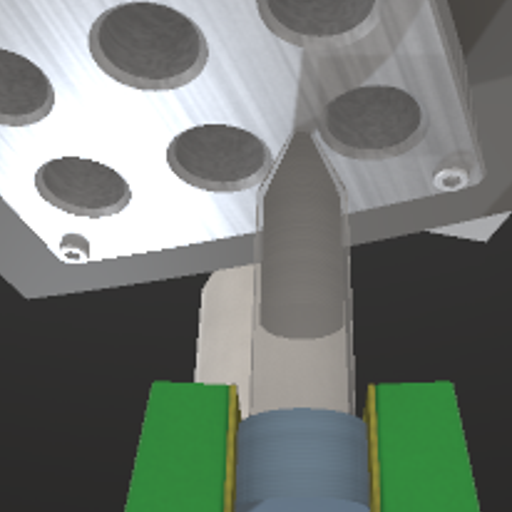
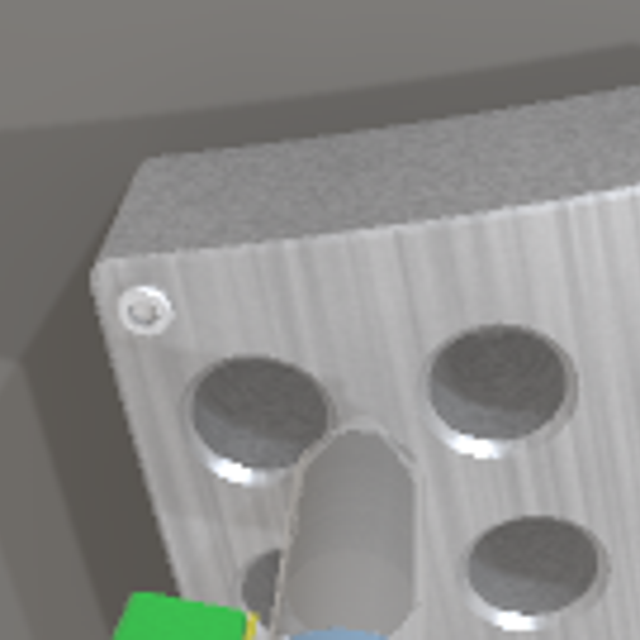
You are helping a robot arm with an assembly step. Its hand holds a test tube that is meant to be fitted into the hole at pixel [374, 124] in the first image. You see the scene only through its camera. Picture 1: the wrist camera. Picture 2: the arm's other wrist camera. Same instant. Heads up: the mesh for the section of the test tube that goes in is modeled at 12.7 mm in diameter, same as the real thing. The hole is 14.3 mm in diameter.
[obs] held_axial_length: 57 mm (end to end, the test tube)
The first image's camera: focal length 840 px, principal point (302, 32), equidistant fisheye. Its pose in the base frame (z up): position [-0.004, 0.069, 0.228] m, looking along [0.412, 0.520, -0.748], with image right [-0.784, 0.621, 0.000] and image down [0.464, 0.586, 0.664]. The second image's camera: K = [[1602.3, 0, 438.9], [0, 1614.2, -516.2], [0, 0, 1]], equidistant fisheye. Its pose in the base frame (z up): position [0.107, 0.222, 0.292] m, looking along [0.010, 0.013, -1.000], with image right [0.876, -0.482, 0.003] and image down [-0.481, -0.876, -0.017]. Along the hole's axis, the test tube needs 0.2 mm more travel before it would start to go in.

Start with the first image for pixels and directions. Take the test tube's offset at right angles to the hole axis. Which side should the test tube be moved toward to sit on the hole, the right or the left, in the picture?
right
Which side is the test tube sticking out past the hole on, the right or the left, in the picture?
left
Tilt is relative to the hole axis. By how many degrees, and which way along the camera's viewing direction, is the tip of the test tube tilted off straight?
3° toward the camera
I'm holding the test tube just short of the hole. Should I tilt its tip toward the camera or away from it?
Away from the camera.
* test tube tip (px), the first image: (302, 132)
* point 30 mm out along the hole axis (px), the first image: (387, 299)
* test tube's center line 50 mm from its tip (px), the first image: (302, 460)
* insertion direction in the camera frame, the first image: [0.00, -0.66, 0.75]
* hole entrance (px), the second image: (258, 422)
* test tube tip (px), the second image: (362, 428)
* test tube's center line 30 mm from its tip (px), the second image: (350, 590)
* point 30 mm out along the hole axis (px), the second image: (224, 592)
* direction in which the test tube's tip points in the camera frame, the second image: [-0.01, 0.06, 1.00]
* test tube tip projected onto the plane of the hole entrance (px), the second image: (362, 427)
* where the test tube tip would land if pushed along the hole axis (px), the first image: (302, 131)
